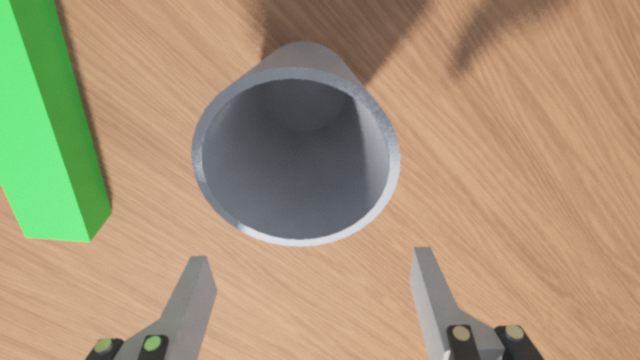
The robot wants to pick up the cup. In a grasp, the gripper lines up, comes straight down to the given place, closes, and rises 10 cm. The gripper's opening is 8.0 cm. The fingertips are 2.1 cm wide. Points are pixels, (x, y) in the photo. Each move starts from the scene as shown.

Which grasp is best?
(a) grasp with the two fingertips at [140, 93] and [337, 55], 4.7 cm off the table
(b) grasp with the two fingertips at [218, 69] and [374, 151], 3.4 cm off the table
(b)

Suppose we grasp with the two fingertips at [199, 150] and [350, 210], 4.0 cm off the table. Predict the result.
It slips out as the fingers close.

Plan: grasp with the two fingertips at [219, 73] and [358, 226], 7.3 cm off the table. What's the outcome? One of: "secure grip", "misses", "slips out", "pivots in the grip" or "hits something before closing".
secure grip

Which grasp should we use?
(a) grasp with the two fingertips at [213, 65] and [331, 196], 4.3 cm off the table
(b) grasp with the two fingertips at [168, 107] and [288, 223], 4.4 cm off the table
(a)

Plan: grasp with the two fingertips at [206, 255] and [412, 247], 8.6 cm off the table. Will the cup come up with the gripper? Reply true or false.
false

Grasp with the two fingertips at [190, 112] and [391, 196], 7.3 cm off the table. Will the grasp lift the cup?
Yes

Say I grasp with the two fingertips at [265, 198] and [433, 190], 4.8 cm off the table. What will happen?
A finger hits the cup on the way in.
